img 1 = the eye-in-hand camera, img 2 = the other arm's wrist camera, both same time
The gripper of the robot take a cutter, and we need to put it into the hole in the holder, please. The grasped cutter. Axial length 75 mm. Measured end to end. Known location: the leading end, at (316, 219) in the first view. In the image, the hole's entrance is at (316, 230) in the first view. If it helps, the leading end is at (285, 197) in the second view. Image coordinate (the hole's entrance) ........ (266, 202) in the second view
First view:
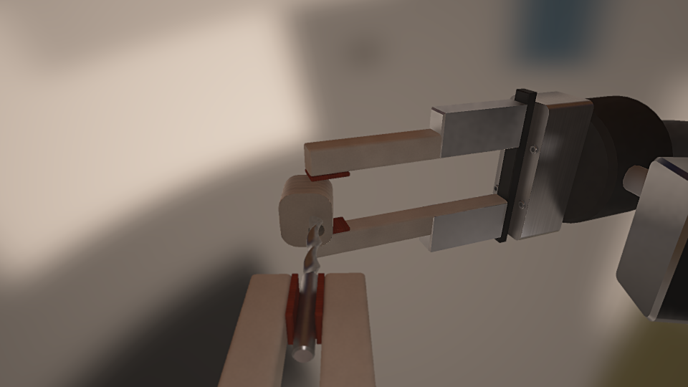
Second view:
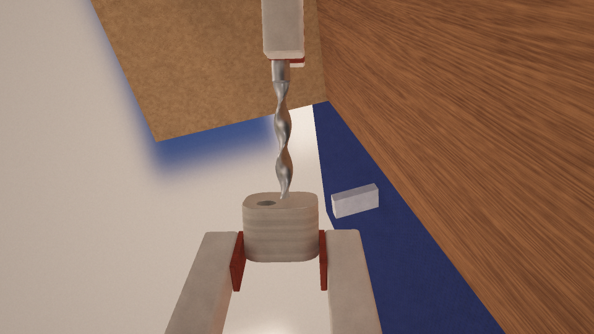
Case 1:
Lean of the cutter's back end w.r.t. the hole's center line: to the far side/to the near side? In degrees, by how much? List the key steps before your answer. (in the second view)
If it were straight, the cutter would be seen about 75° from end-on
It's seen about 75° from end-on
Its back end leans 75 - 75 = 0°
So: 0°
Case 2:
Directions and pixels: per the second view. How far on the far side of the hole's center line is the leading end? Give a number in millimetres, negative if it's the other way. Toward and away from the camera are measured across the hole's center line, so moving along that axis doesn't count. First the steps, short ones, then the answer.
The second view: leading end at (285, 197), hole at (266, 202)
The first view: leading end at (316, 219), hole at (316, 230)
Let g be the gap along the axis, d the offset away from the second view's camera, and s the offset to the right in the second view
s ≈ 7.1 mm
In the second view it looks 1.7 mm out along the axis: 0.96 g + 0.27 d - 0.01 s = 1.7
In the first view it looks -0.5 mm across the axis (right is positive): -0.98 d - 0.21 s = -0.5
Solving: g = 2.1 mm, d = -1.0 mm
So: -1.0
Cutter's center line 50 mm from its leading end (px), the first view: (309, 295)
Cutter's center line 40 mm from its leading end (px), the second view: (281, 86)
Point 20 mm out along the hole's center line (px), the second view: (264, 149)
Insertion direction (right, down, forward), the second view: [0.03, 0.99, 0.16]
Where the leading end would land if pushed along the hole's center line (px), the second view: (285, 202)
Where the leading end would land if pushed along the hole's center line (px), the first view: (316, 217)
